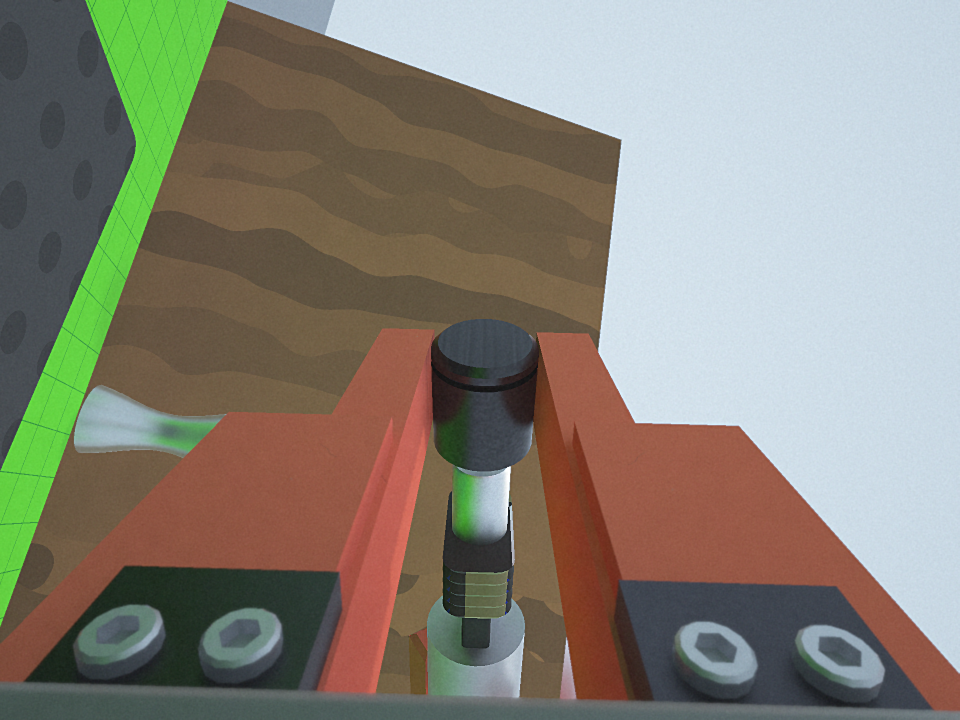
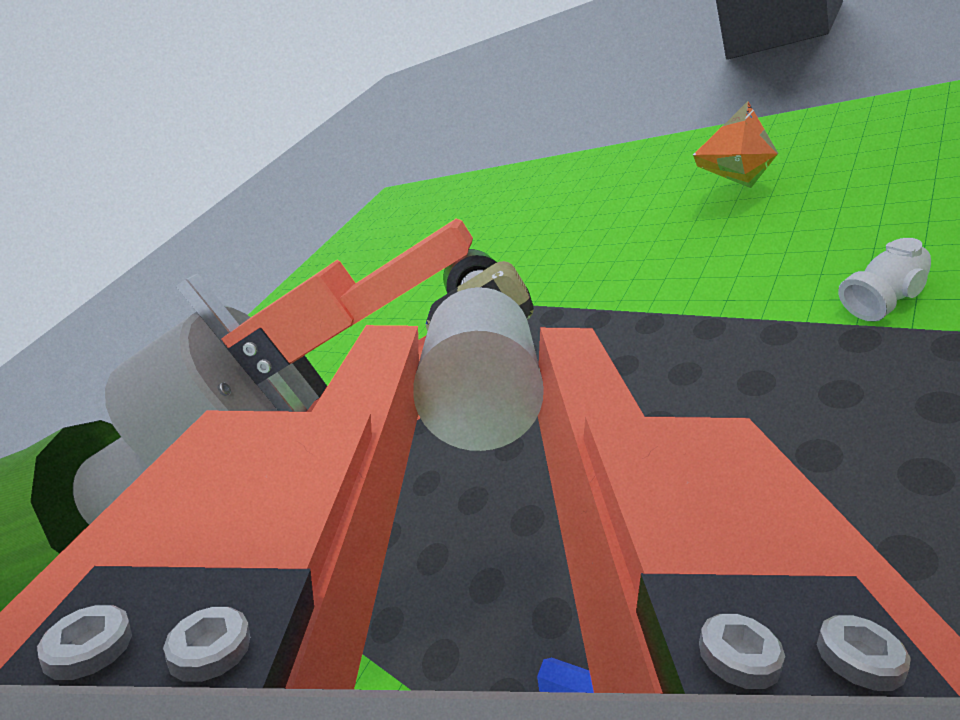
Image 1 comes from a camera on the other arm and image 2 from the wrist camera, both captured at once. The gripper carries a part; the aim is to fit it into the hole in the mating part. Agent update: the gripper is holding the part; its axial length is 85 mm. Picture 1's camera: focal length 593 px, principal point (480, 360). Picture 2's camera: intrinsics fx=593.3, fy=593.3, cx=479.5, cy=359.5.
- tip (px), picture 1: (481, 459)
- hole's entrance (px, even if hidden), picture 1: (482, 437)
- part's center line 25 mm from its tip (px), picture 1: (478, 547)
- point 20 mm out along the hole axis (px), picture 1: (480, 503)
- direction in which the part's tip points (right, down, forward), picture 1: [0.03, -0.90, -0.43]
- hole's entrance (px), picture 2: (477, 286)
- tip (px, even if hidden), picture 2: (479, 289)
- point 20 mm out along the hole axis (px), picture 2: (484, 296)
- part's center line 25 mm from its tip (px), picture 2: (479, 310)
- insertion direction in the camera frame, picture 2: [-0.11, -0.27, 0.96]
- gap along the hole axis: 7 mm
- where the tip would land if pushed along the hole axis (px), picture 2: (477, 286)
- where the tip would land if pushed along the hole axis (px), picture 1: (482, 437)
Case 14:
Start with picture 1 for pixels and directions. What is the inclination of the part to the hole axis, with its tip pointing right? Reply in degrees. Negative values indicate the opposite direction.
0.4
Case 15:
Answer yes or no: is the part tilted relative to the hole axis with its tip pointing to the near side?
no
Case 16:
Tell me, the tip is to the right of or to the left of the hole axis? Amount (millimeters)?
0 mm
